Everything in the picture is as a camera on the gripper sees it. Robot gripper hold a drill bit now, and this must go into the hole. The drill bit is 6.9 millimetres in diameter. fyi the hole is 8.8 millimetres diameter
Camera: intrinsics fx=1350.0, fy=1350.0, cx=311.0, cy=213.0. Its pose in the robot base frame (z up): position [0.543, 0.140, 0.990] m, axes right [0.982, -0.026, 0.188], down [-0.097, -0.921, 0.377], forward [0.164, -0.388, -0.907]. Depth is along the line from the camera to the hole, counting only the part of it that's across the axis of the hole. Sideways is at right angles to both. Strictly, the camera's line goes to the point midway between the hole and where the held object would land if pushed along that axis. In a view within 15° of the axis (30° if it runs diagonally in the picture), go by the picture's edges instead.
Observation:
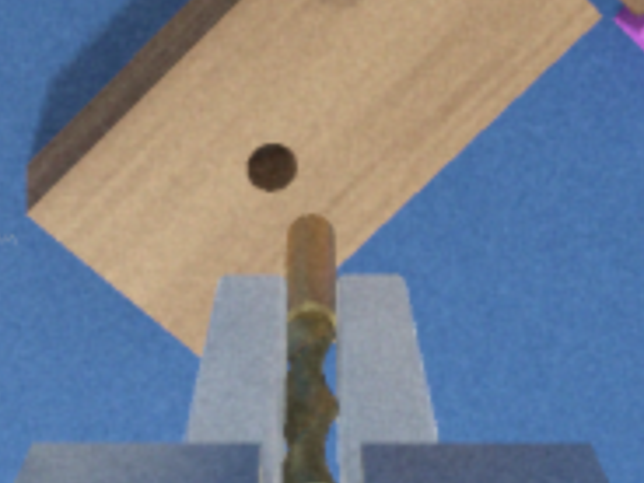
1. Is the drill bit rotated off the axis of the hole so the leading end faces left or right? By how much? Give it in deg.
Right, 10°
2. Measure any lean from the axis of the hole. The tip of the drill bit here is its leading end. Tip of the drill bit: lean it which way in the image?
Left
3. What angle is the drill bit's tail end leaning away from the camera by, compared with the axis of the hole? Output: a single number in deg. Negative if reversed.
-4
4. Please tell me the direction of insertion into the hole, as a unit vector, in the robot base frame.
[0.00, 0.00, -1.00]
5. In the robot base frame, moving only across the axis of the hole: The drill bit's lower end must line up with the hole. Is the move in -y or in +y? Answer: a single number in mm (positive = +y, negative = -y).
-3.6
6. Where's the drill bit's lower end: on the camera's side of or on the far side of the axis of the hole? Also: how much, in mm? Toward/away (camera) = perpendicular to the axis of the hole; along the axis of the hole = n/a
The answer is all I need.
Camera's side, 3.4 mm
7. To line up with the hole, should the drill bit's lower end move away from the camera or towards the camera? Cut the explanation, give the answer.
Away
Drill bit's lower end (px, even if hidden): (311, 234)
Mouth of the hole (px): (272, 167)
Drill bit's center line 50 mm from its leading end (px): (311, 418)
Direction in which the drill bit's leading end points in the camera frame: [0.00, -0.38, 0.92]
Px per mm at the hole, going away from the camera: 5.5
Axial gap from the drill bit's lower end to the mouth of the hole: 37.0 mm
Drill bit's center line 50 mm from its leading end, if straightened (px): (397, 414)
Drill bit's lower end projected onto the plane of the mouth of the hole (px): (269, 147)
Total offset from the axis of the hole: 3.6 mm
